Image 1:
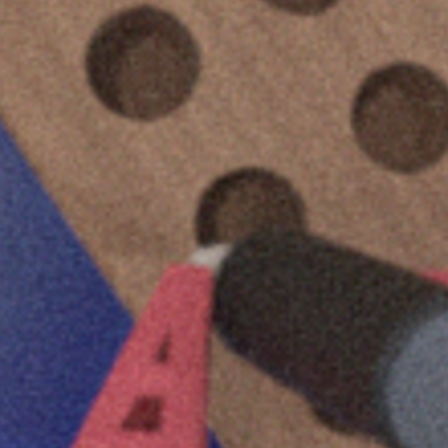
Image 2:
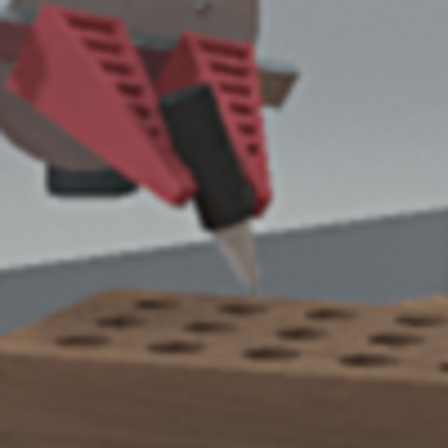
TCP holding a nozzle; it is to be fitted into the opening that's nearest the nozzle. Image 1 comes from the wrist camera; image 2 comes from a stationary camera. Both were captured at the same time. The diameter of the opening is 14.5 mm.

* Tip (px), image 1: [201, 258]
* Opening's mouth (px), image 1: [251, 224]
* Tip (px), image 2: [255, 293]
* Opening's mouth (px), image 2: [244, 309]
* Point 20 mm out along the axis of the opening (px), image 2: [243, 233]
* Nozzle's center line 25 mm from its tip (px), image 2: [223, 204]
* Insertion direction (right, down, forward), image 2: [0.00, 0.98, 0.22]
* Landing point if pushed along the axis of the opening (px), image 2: [255, 304]
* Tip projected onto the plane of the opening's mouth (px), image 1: [198, 258]
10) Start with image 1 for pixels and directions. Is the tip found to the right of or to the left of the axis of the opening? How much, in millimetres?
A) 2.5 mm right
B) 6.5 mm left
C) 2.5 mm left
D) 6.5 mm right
B
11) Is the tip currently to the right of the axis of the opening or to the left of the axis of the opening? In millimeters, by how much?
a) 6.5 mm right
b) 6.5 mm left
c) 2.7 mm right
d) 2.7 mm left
b
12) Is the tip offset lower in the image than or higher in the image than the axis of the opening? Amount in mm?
4.1 mm lower
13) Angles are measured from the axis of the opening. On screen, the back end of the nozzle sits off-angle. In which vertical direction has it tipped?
Down
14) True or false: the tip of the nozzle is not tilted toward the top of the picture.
False
